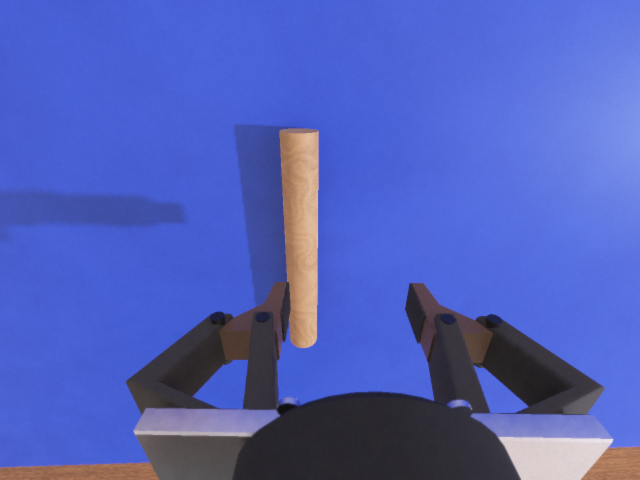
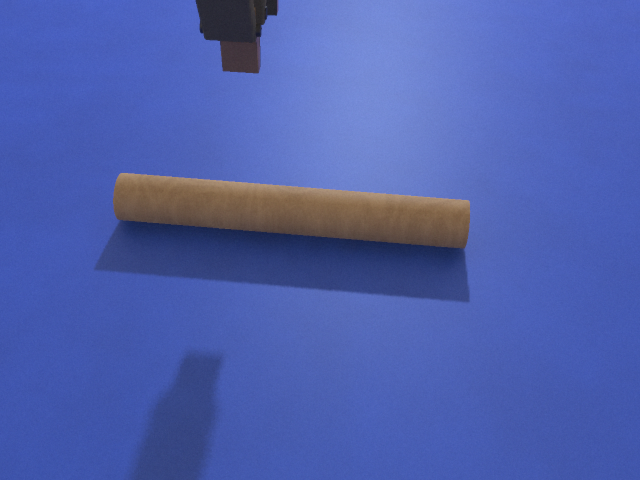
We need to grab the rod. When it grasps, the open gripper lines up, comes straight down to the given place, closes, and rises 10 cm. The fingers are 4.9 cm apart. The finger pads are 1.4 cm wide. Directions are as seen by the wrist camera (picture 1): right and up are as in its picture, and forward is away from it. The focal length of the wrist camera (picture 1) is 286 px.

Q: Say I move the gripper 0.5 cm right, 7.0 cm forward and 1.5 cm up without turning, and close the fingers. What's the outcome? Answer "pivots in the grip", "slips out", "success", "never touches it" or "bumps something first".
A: bumps something first
